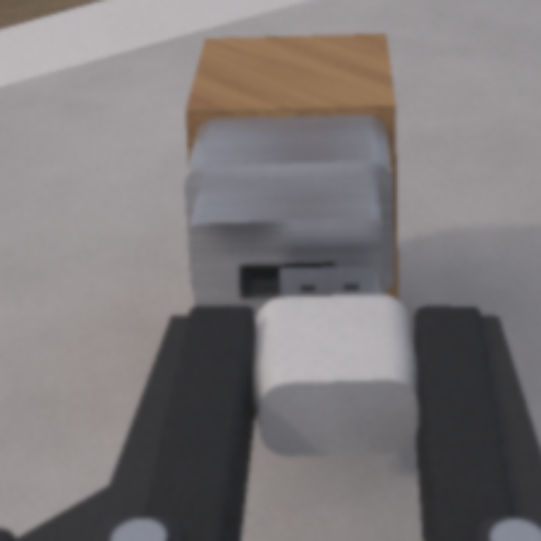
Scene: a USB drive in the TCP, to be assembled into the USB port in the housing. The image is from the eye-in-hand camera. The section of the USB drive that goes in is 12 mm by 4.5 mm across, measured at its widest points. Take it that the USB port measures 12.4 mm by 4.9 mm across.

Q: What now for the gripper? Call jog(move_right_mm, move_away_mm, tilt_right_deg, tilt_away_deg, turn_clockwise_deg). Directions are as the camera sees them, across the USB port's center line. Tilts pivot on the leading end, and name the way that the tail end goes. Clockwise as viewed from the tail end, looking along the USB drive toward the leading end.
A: jog(-5.2, 2.0, -2, 3, -1)

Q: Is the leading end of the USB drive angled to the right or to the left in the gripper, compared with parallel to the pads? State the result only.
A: Left

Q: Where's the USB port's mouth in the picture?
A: [287, 280]

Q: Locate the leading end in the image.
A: [328, 282]

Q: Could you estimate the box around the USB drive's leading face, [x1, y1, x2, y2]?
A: [280, 265, 375, 300]

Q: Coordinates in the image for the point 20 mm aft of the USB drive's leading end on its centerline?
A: [334, 365]

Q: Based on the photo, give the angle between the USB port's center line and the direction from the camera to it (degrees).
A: 30

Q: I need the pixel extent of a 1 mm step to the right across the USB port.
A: 7.8

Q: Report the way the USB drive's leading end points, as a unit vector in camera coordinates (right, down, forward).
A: [-0.06, -0.24, 0.97]

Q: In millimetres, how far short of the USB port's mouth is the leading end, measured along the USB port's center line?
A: 4 mm

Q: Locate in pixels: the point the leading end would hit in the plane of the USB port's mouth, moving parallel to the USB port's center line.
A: [328, 267]

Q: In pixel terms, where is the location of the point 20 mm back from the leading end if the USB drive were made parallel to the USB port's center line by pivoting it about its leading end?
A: [328, 374]

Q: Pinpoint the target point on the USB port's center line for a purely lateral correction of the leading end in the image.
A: [286, 296]

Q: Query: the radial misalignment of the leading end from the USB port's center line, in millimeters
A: 6
